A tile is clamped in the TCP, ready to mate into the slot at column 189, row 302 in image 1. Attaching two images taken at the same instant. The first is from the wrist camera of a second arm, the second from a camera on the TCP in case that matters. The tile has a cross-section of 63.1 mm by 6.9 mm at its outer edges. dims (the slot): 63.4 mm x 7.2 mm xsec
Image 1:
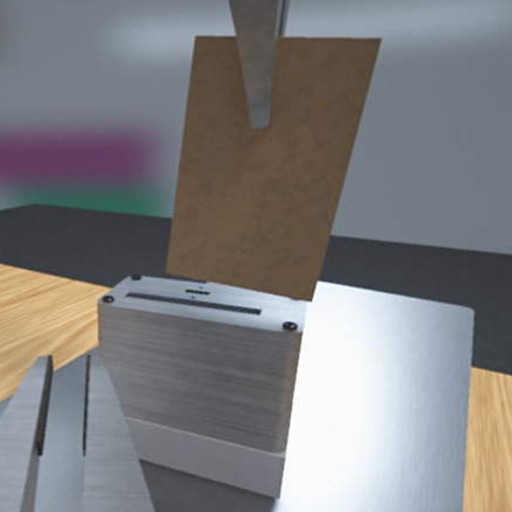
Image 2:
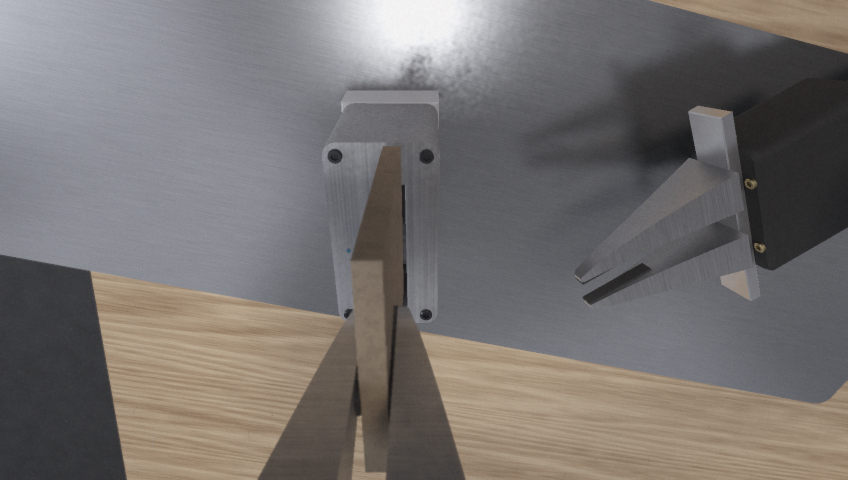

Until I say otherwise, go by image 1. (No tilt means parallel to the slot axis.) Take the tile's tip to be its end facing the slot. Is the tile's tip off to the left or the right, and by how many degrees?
The left, 5°
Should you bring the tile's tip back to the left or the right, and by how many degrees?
The right, 5°
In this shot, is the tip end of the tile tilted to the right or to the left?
It's tilted to the left.
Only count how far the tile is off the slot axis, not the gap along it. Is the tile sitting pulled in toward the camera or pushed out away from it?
Pulled in toward the camera, 3.3 mm.
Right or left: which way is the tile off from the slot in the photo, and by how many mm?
Right, 20.1 mm
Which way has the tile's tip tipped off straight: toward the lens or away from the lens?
Away from the lens, by 2°.
